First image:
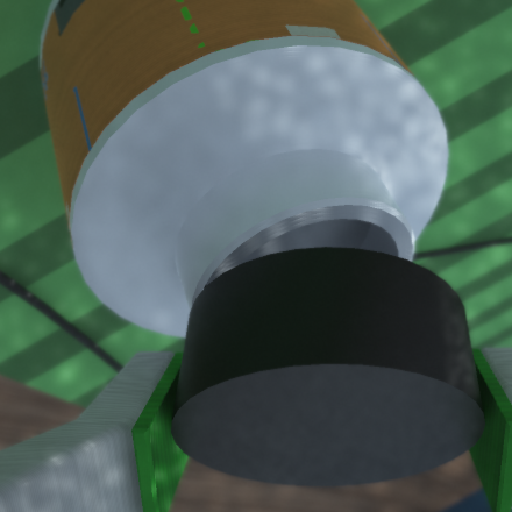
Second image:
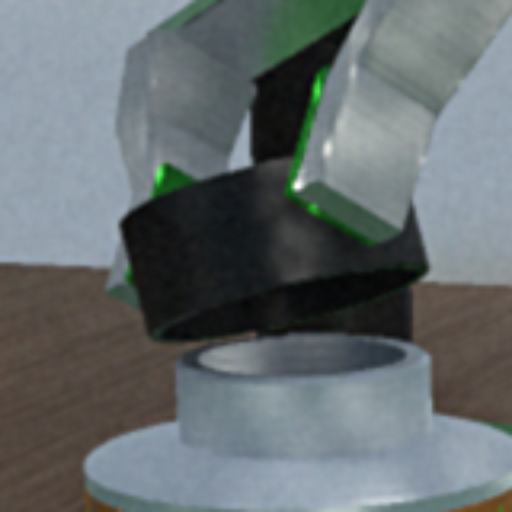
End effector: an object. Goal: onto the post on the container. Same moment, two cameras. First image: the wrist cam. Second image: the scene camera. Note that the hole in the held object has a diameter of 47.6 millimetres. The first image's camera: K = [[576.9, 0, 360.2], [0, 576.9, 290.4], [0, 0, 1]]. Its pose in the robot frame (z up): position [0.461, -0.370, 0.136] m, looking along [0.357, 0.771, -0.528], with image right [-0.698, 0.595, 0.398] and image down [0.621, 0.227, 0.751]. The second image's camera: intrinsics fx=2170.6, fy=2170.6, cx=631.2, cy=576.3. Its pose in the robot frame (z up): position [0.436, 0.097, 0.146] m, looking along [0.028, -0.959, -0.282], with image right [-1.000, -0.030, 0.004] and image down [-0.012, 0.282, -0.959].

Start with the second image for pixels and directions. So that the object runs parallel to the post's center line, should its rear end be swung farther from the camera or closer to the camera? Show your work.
If it were straight, the object would be seen about 81° from end-on
It's seen about 98° from end-on
Its rear end leans 98 - 81 = 17° farther from the camera, so its leading end points closer to the camera
So: closer
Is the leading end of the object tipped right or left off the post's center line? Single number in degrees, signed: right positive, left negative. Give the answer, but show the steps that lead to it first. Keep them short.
Leading end at [291, 305]
20 mm back along its center line: [262, 197]
If it were straight, that would be at [286, 192]
The difference has a component of 24.6 px left
At about 5.69 px/mm, that's 24.6 / 5.69 = 4.3 mm
Its rear end leans asin(4.3 / 20) = 12° that way, so its leading end points right
So: 12
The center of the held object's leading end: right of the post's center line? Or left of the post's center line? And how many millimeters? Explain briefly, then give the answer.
Leading end at [291, 305], post at [303, 355]
Gap along the axis ≈ 9.4 mm
Pushed straight on, it lands at [293, 357]
Its miss has a component of 10.1 px left
Scale that way ≈ 5.59 px/mm
Offset = 10.1 / 5.59 = 1.8 mm
So: 1.8 mm left
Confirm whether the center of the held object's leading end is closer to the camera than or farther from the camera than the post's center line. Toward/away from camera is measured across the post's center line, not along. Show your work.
The second image: leading end at [291, 305], post at [303, 355]
The first image: leading end at [329, 334], post at [311, 290]
Let g be the gap along the axis, d the offset away from the second image's camera, and s the offset to the right in the second image
s ≈ -1.8 mm
In the second image it looks 9.0 mm out along the axis: 0.98 g + 0.18 d = 9.0
In the first image it looks -0.5 mm across the axis (right is positive): -0.65 d + 0.76 s = -0.5
Solving: g = 9.4 mm, d = -1.3 mm
So: closer
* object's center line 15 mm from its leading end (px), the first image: [330, 407]
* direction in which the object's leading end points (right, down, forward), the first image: [-0.04, -0.81, 0.59]
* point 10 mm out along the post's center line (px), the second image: [301, 300]
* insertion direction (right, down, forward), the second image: [0.00, 0.96, 0.28]
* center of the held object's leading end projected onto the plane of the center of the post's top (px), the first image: [312, 296]
